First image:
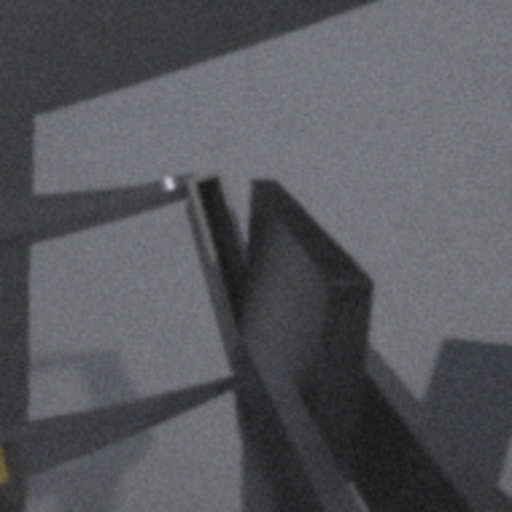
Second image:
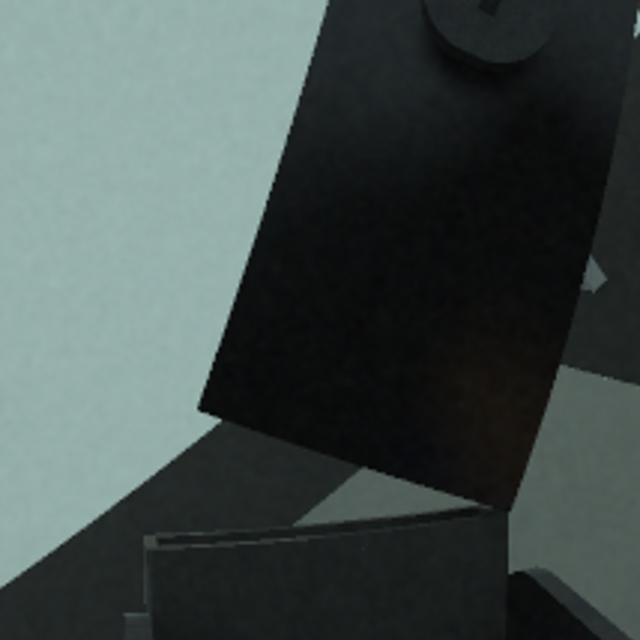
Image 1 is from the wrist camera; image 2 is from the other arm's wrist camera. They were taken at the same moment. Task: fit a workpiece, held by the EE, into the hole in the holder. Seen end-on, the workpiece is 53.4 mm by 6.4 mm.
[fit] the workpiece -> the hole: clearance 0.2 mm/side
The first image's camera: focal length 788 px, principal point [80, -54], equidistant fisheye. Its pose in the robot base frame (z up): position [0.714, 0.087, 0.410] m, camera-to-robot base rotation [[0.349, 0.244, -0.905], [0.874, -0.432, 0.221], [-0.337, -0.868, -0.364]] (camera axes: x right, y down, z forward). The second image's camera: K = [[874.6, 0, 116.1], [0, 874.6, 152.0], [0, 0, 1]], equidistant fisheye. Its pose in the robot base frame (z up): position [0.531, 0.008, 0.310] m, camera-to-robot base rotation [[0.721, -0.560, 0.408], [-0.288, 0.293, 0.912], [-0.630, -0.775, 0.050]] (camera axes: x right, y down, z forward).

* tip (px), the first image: [257, 280]
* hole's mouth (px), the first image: [233, 270]
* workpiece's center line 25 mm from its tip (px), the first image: [269, 309]
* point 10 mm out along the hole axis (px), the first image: [235, 266]
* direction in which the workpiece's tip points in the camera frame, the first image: [0.11, 0.15, 0.98]
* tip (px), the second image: [353, 462]
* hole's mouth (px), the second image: [330, 529]
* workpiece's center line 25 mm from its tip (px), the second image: [403, 314]
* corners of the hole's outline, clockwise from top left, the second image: [155, 536], [479, 506], [496, 512], [158, 546]
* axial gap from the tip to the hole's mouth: 9.9 mm
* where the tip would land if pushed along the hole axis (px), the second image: [354, 521]
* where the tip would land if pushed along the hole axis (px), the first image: [253, 284]
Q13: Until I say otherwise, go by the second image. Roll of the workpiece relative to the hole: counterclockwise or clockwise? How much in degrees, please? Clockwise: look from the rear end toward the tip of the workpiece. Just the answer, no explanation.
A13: 18° clockwise
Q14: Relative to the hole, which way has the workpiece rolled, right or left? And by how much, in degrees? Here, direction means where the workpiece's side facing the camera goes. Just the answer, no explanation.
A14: 18° left
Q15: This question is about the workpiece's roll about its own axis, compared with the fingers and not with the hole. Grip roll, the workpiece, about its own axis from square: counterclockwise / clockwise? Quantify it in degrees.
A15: 6° clockwise
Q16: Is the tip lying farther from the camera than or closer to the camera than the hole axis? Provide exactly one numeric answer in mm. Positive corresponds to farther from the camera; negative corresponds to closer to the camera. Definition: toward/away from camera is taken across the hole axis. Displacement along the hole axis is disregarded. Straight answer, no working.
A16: 5.4
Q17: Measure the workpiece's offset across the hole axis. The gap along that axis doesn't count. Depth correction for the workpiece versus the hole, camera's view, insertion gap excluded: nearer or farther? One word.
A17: nearer
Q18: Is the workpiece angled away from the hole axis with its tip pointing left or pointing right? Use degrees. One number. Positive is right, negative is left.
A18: -21
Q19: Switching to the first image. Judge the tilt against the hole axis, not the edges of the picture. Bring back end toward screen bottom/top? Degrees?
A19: Toward screen top, 21°
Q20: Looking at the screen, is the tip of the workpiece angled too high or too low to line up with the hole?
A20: Too high
